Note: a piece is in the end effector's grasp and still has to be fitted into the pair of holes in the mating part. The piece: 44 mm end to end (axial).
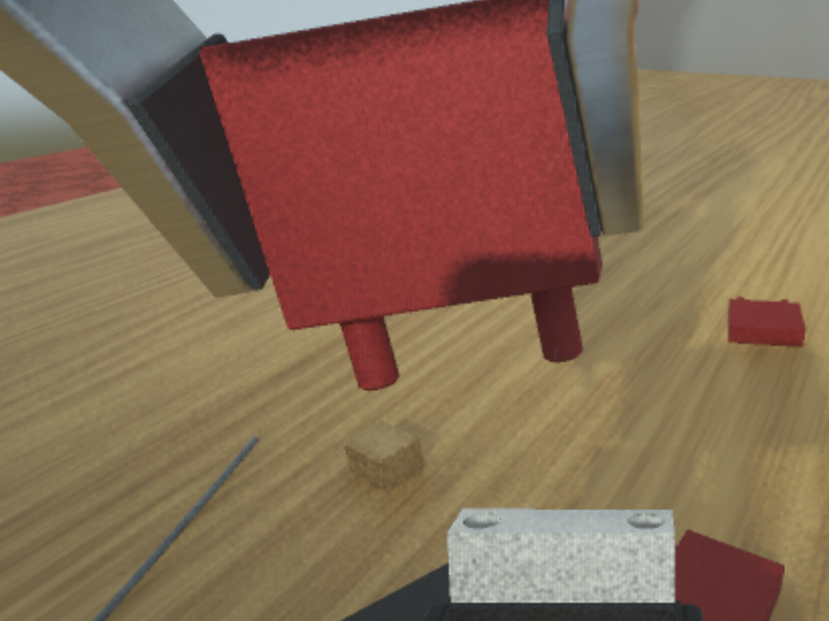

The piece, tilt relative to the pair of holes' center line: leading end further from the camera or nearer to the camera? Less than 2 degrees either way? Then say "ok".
further
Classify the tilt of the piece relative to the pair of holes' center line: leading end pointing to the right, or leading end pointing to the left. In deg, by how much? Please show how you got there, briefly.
Leading end at x=471, y=371
30 mm back along its center line: x=418, y=148
If it were straight, that would be at x=462, y=147
The difference has a component of 42.2 px to the left
At about 8.05 px/mm, that's 42.2 / 8.05 = 5.2 mm
Its tail end leans asin(5.2 / 30) = 10° that way, so its leading end points to the right
Answer: 10 degrees right
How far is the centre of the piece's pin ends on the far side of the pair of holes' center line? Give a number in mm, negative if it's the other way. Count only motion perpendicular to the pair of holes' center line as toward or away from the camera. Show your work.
Leading end at x=471, y=371, pair of holes at x=564, y=520
Gap along the axis ≈ 26.2 mm
Pushed straight in, it lands at x=478, y=548
Its miss has a component of 20.6 px nearer to the camera
Scale that way ≈ 2.95 px/mm
Offset = 20.6 / 2.95 = 7.0 mm
Answer: -7.0
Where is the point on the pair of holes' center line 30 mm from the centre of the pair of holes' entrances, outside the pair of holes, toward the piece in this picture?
x=560, y=334
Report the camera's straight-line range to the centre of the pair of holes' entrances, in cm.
10.8 cm
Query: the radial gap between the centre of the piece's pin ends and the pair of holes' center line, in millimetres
14.7
